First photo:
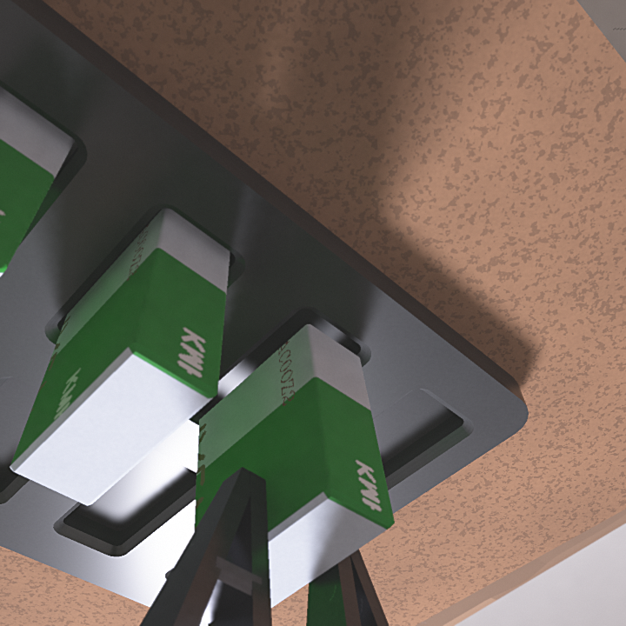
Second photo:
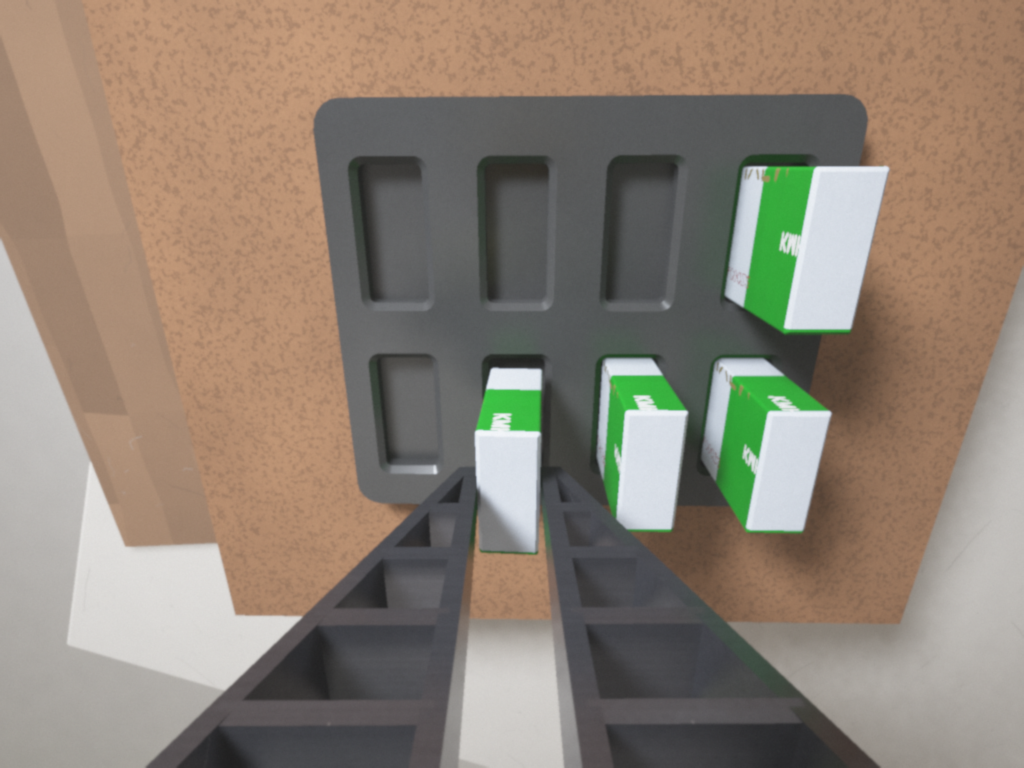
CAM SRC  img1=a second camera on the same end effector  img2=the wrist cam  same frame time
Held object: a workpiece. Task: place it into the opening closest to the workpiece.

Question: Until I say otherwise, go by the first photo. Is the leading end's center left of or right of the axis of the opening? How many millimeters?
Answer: 0.4 mm right

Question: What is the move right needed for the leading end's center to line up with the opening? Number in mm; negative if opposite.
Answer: -0.4

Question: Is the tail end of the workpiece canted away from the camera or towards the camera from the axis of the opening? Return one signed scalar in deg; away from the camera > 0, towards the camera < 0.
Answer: 1

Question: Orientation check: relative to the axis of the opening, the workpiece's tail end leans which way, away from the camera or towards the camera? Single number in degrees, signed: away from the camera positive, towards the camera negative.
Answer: 1

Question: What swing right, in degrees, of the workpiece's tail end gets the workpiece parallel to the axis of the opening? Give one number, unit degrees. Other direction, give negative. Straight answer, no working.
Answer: -3

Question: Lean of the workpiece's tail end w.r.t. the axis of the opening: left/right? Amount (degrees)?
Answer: 3° right

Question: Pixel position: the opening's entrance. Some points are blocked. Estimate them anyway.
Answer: [275, 384]

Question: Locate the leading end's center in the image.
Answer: [277, 387]

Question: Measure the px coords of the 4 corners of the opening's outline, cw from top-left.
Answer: [189, 412], [304, 311], [365, 354], [250, 447]

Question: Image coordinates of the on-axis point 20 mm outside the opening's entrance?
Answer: [275, 455]

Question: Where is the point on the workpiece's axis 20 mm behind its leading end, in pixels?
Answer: [282, 461]

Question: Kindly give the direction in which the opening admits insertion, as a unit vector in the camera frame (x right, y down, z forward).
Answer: [-0.05, -0.61, 0.79]

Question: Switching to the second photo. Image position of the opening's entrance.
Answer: [516, 416]

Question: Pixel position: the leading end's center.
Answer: [516, 421]

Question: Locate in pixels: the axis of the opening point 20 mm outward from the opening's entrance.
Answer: [516, 446]

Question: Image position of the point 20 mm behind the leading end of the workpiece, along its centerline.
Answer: [513, 453]

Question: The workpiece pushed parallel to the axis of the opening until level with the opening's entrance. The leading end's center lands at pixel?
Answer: [516, 418]

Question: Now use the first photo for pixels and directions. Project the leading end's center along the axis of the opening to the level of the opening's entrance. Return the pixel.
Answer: [277, 382]

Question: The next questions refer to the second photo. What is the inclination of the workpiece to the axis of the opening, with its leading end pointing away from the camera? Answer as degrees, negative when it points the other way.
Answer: -1
